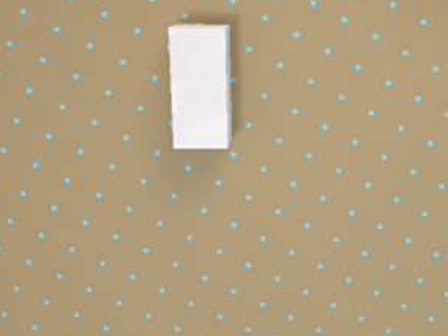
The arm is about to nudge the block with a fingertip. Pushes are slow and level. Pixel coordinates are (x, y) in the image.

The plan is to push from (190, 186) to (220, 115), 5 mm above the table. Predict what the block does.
It slides, and turns counterclockwise by about 10° (seen from above).
